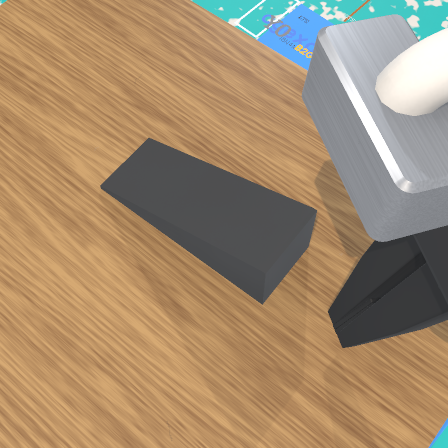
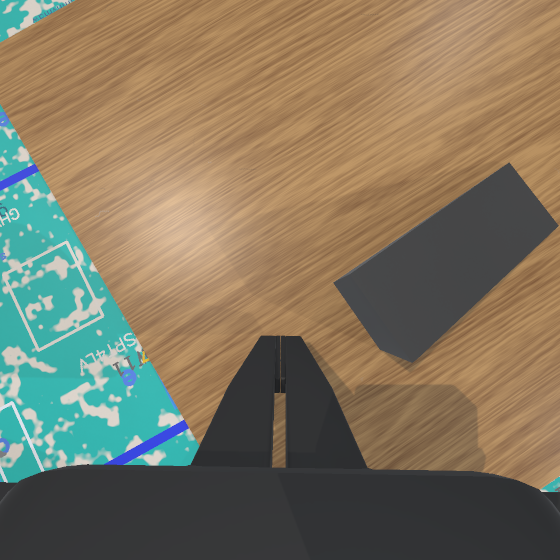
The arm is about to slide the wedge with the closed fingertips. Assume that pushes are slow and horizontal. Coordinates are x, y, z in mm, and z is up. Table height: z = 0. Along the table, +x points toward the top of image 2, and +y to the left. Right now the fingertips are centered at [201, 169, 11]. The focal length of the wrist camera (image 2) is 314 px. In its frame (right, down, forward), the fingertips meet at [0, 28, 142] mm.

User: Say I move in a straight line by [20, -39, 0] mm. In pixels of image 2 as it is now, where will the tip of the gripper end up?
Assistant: [367, 297]

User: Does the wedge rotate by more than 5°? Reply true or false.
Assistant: false

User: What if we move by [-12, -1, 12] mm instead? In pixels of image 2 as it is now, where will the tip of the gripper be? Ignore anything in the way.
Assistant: [282, 374]

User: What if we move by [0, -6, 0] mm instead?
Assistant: [293, 342]

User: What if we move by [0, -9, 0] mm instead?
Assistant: [299, 342]

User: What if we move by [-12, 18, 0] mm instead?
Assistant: [241, 370]
